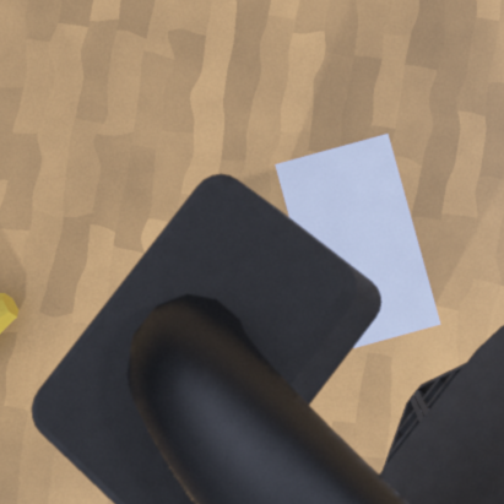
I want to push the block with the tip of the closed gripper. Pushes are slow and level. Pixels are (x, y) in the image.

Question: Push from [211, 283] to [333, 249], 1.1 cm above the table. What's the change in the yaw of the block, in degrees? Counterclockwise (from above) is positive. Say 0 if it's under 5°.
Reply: 0
